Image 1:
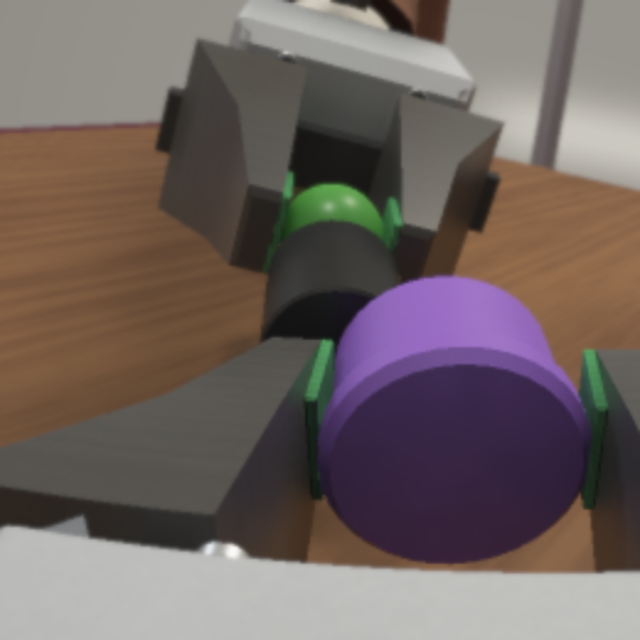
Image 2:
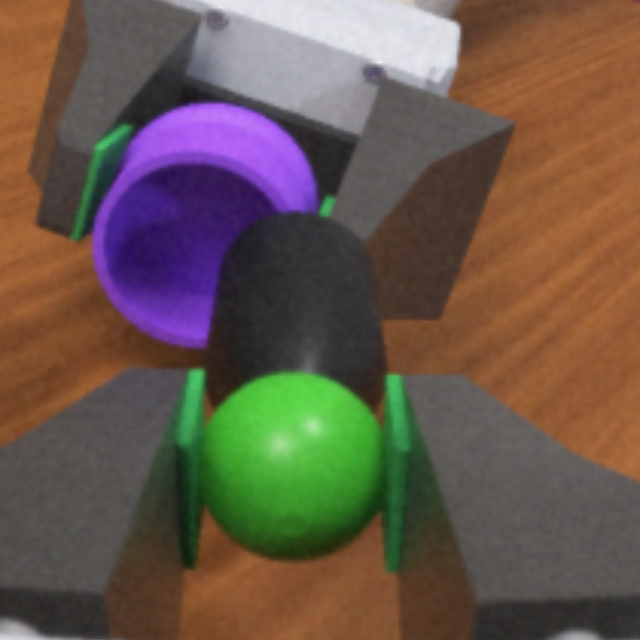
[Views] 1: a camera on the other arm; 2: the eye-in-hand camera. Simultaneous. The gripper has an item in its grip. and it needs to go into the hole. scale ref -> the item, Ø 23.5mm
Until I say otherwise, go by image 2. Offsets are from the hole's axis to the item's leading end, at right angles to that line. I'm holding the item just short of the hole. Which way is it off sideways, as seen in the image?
Right.
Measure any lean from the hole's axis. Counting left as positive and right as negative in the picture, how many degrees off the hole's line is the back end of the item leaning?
-3°
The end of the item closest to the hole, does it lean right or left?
It leans left.
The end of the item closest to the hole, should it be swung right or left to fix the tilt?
It should be swung right.
